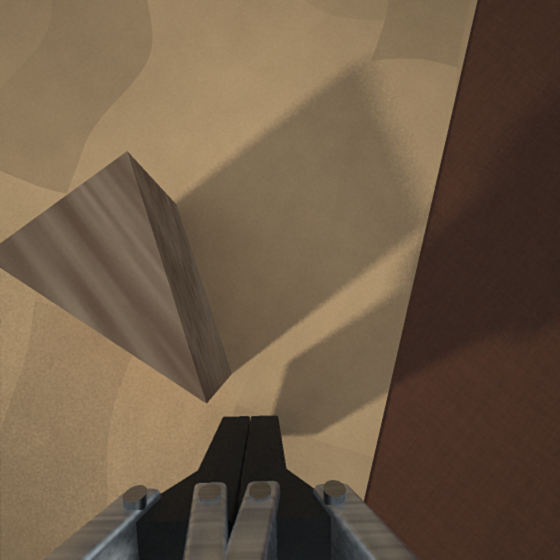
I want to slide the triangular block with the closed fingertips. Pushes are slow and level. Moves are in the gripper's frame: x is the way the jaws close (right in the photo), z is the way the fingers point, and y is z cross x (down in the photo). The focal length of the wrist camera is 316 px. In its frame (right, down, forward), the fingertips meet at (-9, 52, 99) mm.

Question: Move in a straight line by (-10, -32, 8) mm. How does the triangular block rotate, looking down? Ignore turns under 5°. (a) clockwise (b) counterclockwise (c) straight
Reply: b

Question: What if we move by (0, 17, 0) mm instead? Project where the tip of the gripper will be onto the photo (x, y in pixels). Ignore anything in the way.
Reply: (252, 494)

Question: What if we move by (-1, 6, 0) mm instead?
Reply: (247, 462)

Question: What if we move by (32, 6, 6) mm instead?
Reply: (349, 448)

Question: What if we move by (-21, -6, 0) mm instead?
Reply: (183, 429)
